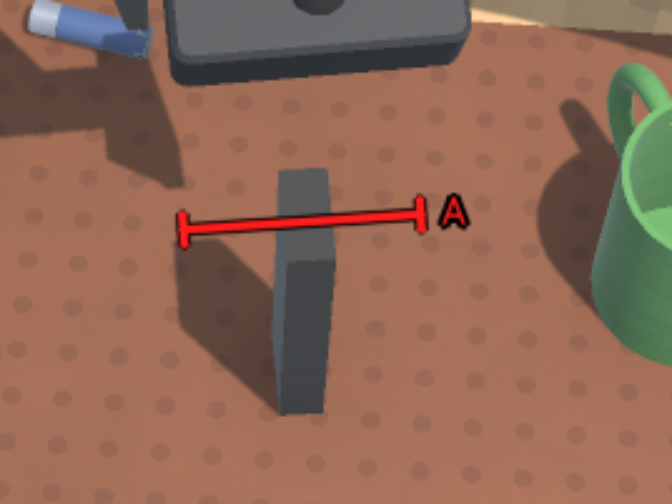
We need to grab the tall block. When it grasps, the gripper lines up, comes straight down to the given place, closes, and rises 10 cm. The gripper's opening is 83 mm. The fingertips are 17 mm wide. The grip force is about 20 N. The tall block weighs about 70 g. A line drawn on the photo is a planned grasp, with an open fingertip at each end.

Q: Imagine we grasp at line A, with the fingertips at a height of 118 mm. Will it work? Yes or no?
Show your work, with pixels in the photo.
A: Open fingertips: (183, 229) and (420, 214)
Way in: clear.
The fingers overlap it by 6 mm from their tips.
Width at the pads: 17 mm
Once gripped, the pads press on it head-on.
Weight: about 70 g
Center of mass: (302, 298), 0 mm horizontally from the middle of where it's gripped
The pads can hold that.
Answer: Yes
